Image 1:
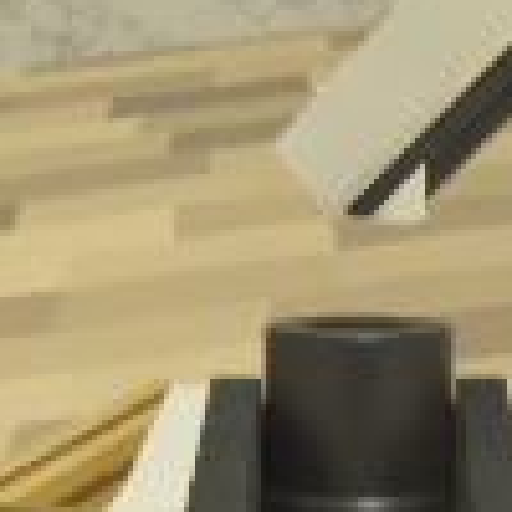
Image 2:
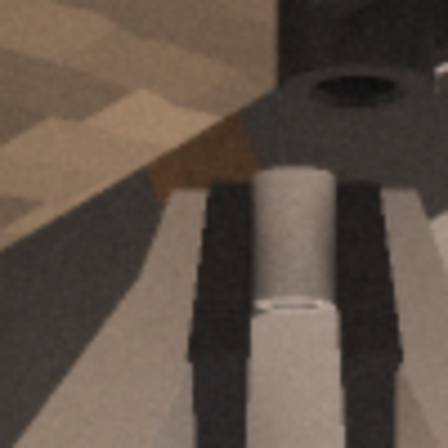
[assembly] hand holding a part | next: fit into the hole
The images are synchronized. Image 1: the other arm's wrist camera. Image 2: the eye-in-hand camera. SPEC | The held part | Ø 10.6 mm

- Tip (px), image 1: [380, 221]
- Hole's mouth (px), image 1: [358, 324]
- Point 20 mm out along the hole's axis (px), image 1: [358, 148]
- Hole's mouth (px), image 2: [357, 92]
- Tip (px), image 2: [294, 177]
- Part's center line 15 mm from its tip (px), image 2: [294, 296]
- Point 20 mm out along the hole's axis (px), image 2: [361, 243]
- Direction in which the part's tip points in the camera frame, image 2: [0.01, -0.90, 0.44]
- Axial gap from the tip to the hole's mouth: 11.4 mm
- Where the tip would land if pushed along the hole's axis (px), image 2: [294, 93]
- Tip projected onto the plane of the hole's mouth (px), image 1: [380, 317]
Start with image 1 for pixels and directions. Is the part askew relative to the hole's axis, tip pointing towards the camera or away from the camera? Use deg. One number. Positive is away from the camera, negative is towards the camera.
-1
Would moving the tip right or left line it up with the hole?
Left
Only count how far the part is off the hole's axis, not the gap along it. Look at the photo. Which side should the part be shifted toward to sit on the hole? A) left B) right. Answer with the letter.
A
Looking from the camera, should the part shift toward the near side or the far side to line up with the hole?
Near side
